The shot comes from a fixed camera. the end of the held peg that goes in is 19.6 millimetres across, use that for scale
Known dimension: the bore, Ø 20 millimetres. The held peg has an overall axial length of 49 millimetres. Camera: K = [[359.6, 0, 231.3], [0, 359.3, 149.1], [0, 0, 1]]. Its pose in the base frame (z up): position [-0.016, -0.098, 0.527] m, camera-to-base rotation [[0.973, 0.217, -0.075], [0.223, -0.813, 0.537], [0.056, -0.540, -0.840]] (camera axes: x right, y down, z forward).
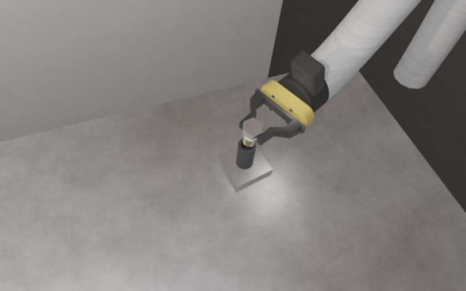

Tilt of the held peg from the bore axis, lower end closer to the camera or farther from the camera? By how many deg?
farther, 11 degrees

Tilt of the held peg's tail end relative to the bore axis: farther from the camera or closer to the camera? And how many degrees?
closer, 11 degrees

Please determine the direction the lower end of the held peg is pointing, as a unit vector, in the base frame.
[-0.05, 0.18, -0.98]

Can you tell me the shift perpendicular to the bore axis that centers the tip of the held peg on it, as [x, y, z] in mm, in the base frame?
[-2.2, 2.8, 0.0]

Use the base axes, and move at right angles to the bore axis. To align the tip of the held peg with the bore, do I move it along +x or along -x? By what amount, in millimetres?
-x, 2.2 mm

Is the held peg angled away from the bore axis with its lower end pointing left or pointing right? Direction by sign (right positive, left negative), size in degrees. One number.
-2

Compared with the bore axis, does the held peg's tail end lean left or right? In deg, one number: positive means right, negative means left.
2

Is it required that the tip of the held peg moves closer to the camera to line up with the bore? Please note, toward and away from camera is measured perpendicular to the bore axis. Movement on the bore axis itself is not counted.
no

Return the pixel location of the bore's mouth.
x=247, y=145

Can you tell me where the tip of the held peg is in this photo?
x=249, y=141

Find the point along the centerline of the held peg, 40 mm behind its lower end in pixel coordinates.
x=252, y=129

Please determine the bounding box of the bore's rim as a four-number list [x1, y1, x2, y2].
[240, 139, 253, 150]

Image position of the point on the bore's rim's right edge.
x=253, y=146

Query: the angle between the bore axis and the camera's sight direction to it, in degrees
34 degrees

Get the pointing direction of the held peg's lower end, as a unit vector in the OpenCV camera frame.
[-0.06, 0.37, 0.93]

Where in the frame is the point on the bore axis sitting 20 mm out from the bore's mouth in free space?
x=248, y=137

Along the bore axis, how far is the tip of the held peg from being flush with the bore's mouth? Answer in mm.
Hard to tell from this far: about 0 to 32 mm. A closer look would help.

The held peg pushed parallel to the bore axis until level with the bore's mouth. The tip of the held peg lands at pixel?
x=248, y=146

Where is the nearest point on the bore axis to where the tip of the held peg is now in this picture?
x=248, y=139
